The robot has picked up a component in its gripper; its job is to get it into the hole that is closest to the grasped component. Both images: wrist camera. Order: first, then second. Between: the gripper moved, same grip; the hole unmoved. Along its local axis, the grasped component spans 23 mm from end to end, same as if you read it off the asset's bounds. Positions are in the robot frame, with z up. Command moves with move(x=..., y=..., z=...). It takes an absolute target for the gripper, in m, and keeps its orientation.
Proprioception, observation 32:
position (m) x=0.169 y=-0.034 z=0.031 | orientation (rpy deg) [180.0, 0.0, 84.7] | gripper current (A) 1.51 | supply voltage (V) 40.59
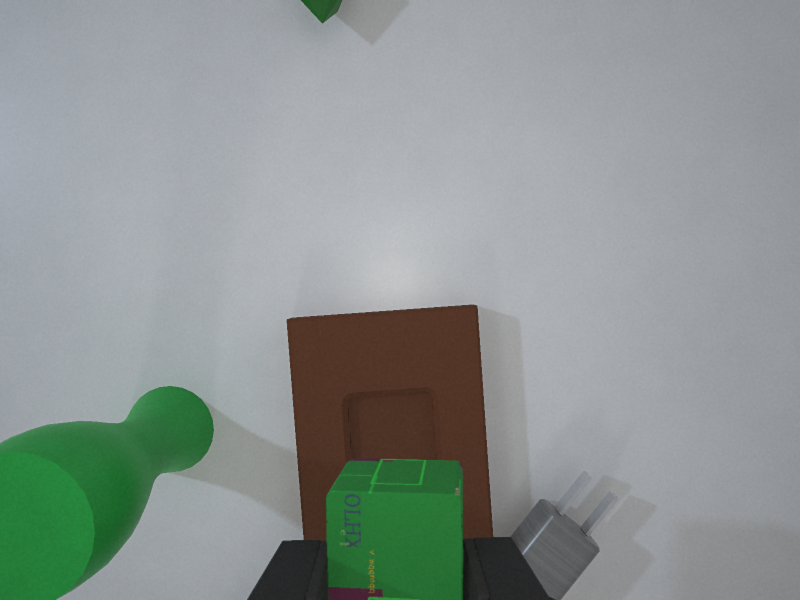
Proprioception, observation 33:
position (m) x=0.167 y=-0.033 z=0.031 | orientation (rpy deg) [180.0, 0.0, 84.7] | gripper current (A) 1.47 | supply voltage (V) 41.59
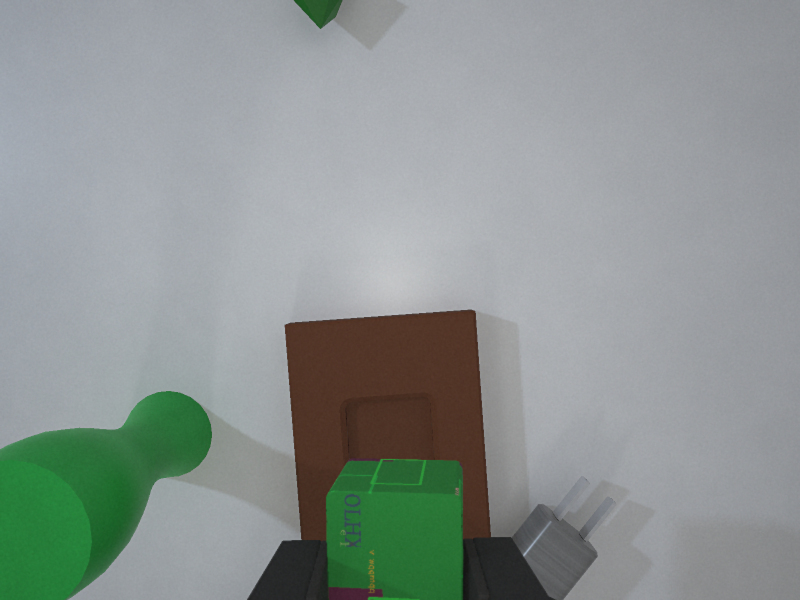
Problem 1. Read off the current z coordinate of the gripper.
0.031

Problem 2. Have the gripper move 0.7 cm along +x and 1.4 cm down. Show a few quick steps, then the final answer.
Now at x=0.167 y=-0.033 z=0.031
Move by x=0.007 y=0.000 z=-0.014
x: 0.167 + 0.007 = 0.174
y: -0.033 + 0.000 = -0.033
z: 0.031 - 0.014 = 0.017
So: move(x=0.174, y=-0.033, z=0.017)

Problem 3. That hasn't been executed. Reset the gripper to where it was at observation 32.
move(x=0.169, y=-0.034, z=0.031)

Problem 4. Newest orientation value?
[180.0, 0.0, 84.7]
